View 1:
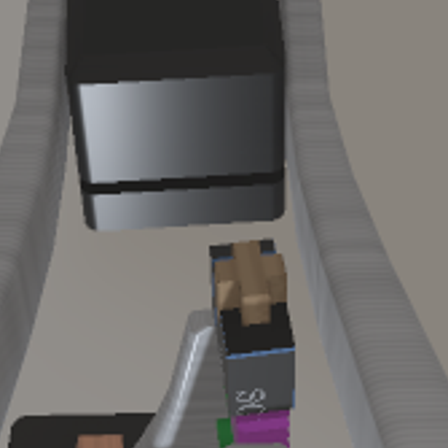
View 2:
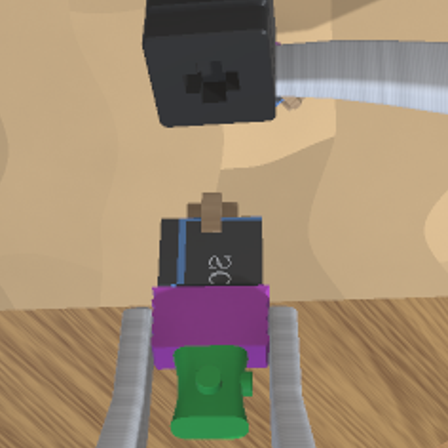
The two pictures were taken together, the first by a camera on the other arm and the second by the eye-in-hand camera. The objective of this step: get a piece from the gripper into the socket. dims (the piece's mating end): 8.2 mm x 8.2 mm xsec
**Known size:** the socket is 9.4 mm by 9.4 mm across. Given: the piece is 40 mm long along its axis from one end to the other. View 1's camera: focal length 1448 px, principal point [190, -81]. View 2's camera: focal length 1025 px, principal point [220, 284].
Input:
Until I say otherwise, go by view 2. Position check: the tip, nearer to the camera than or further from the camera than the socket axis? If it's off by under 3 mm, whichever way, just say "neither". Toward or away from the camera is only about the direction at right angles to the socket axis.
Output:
Further

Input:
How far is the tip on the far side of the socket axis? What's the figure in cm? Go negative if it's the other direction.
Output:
+0.7

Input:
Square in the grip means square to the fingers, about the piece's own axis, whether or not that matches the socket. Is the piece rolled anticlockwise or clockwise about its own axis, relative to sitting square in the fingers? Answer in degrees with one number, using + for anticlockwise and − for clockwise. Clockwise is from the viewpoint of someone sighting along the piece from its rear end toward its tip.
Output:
+1

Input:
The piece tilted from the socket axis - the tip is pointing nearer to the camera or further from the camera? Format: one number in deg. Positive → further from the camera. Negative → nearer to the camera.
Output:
0

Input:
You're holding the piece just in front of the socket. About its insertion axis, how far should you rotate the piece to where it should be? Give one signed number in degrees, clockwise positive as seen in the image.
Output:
-4°

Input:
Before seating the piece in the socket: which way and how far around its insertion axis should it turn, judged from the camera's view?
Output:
counterclockwise 4°
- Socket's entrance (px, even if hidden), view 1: [181, 150]
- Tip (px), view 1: [250, 267]
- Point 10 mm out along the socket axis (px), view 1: [185, 209]
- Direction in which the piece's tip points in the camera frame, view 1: [-0.04, -0.77, -0.63]
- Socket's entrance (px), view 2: [211, 82]
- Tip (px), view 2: [213, 208]
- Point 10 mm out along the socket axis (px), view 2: [209, 125]
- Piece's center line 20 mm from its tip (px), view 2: [211, 310]
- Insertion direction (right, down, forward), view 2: [0.03, -0.81, 0.58]
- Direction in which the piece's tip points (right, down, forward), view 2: [0.01, -0.81, 0.58]
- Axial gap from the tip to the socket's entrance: 2.2 cm
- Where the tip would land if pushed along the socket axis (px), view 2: [216, 113]
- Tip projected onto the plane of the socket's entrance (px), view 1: [248, 146]
